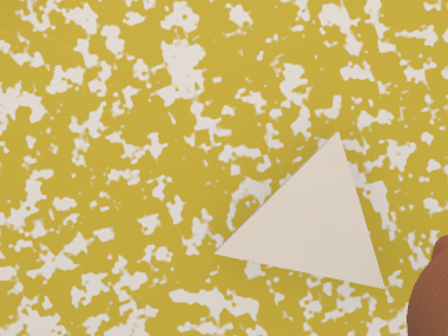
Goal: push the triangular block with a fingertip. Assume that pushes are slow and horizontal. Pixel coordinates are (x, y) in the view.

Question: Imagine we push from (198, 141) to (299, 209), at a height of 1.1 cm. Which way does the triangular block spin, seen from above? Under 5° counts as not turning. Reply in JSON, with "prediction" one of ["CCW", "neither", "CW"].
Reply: {"prediction": "neither"}
